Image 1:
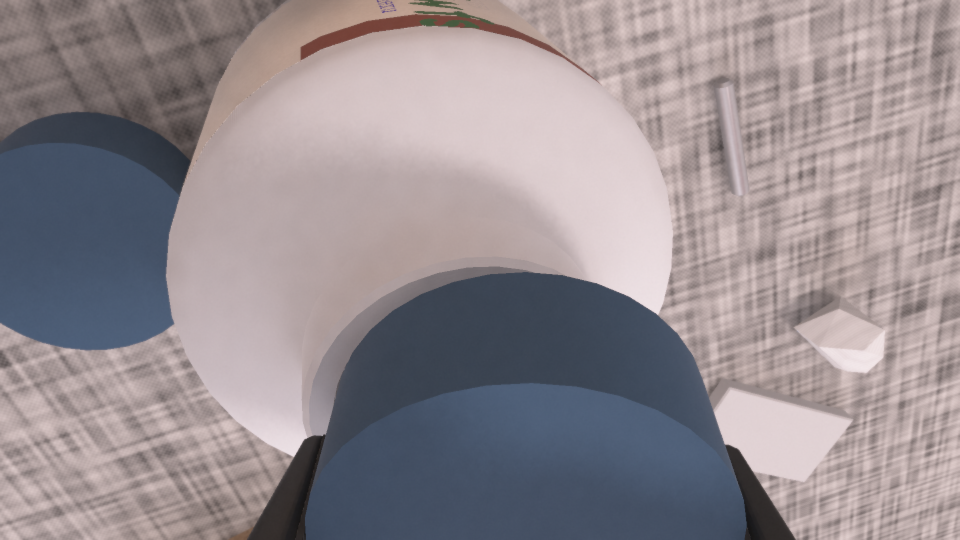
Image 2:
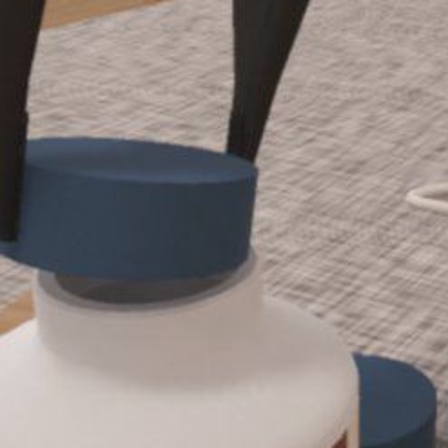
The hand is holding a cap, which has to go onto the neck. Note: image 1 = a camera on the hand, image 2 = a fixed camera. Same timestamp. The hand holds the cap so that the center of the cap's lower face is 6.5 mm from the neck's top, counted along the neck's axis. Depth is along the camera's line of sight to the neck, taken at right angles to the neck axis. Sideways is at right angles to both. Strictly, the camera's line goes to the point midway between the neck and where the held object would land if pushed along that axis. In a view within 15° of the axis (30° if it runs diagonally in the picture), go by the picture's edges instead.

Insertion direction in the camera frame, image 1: [-0.21, -0.49, 0.85]
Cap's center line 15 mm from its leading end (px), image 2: (132, 187)
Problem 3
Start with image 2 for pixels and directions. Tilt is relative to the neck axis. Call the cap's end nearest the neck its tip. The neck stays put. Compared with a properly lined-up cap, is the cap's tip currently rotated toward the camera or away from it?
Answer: The tip is rotated 9.8° toward the camera.
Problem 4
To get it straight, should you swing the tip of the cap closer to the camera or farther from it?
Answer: farther
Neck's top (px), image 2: (151, 263)
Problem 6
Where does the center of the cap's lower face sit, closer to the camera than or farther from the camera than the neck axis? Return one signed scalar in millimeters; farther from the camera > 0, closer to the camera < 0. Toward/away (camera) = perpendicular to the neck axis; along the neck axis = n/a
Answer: -3.9
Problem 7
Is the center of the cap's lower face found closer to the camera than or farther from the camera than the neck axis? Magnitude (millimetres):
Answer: 3.9 mm closer
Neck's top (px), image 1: (470, 403)
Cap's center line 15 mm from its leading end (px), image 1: (522, 502)
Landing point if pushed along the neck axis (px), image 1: (509, 396)
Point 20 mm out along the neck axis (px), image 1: (497, 497)
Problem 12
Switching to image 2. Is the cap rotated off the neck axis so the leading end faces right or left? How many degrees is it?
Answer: 8.8° left
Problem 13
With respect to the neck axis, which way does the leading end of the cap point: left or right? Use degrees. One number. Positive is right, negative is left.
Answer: -8.8
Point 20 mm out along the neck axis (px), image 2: (146, 188)
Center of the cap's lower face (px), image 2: (126, 248)
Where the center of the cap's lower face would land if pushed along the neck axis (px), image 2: (128, 272)
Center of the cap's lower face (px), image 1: (519, 423)
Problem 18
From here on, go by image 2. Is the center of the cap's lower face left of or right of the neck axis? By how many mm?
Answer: 5.2 mm left
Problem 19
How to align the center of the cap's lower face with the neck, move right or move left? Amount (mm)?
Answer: 5.2 mm right
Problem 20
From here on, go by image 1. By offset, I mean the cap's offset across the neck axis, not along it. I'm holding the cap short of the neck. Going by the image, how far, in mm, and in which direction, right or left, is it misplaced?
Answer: 6.4 mm, right
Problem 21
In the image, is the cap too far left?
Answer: No
